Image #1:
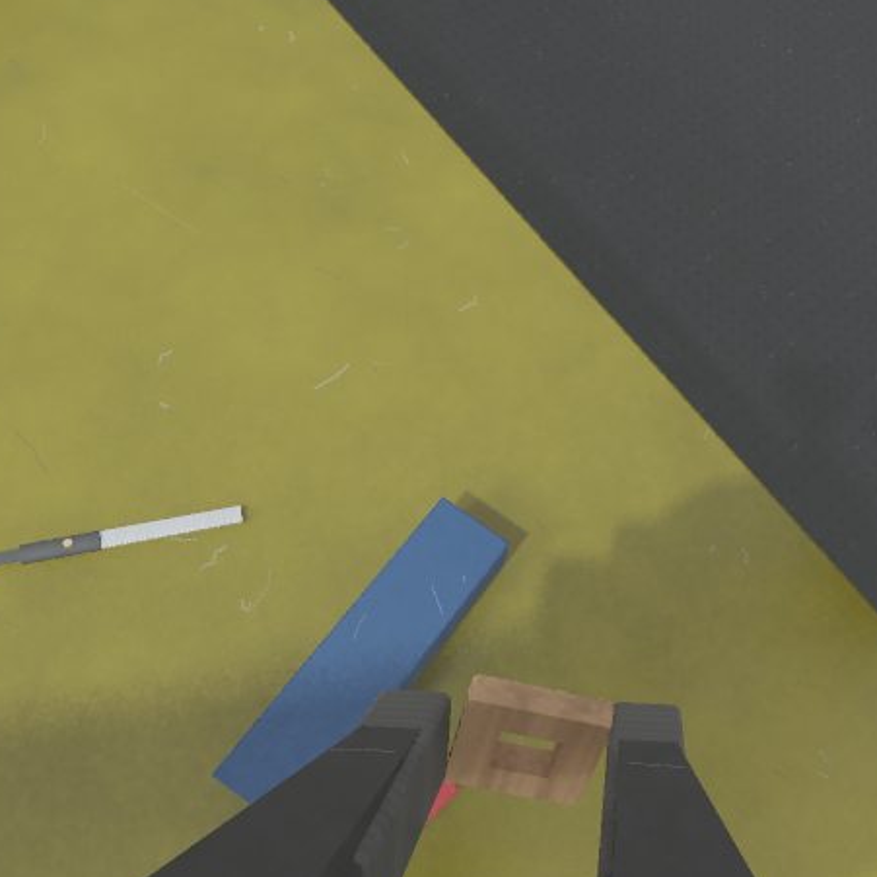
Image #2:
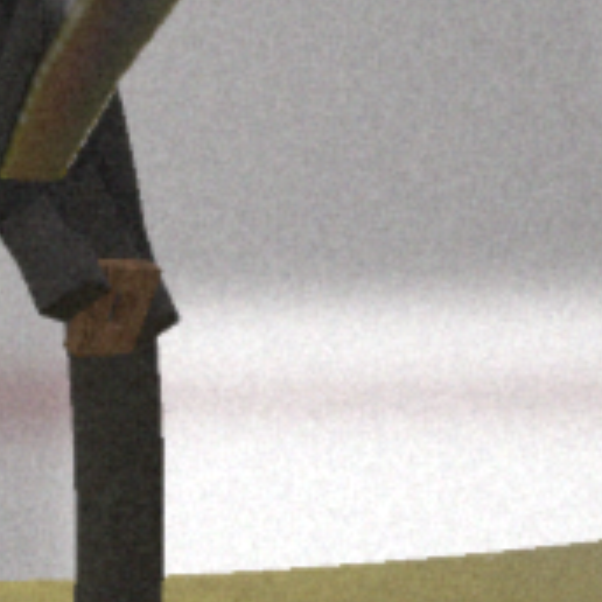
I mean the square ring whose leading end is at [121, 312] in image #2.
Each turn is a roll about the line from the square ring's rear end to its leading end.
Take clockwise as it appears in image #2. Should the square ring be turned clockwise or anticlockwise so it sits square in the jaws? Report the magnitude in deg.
Clockwise, 13°

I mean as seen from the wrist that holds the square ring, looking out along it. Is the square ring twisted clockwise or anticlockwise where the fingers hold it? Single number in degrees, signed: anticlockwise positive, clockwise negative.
-13

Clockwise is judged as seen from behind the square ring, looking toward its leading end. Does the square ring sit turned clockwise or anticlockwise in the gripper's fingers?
Clockwise

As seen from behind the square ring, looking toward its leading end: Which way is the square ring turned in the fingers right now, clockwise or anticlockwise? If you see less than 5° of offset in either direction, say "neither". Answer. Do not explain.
Clockwise
